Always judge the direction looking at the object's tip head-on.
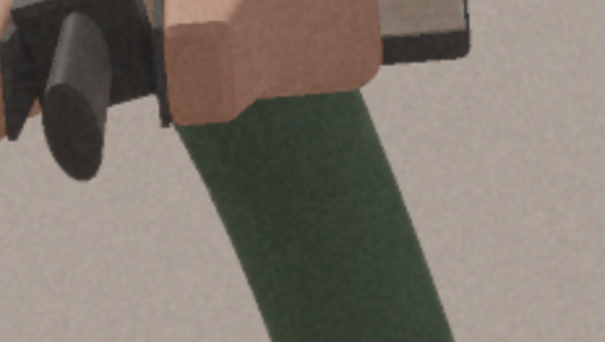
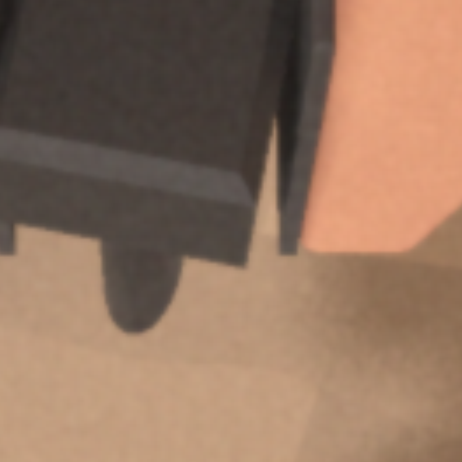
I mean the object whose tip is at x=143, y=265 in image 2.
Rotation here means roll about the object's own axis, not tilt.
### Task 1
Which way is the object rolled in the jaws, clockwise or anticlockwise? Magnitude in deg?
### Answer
11° anticlockwise
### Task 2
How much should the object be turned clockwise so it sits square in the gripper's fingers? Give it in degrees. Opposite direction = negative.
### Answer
11
